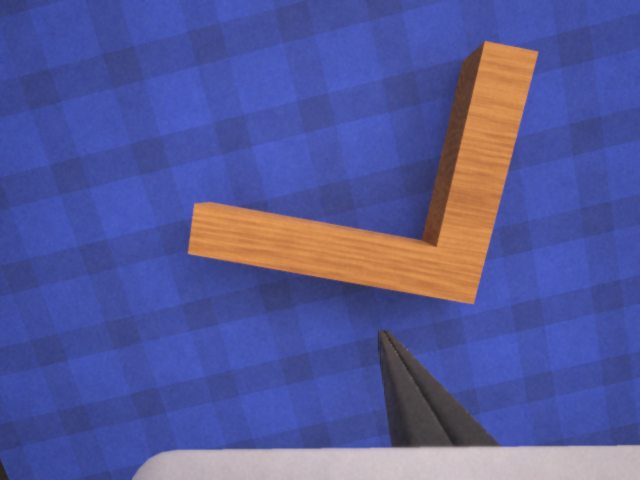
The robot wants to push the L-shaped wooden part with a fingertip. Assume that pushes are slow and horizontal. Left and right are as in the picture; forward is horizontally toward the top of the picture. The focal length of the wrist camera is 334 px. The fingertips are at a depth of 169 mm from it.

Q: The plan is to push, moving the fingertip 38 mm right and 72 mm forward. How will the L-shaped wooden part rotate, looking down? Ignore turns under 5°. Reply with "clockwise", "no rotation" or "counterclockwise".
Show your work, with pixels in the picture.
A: The push goes from [382, 338] to [466, 194].
In the picture, it goes mostly up.
The center of mass is at [389, 213].
The push's line passes right of the center of mass.
Pushing up, right of the center of mass, turns it counterclockwise.
Answer: counterclockwise

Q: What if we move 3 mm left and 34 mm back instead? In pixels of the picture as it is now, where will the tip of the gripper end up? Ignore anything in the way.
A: [374, 400]
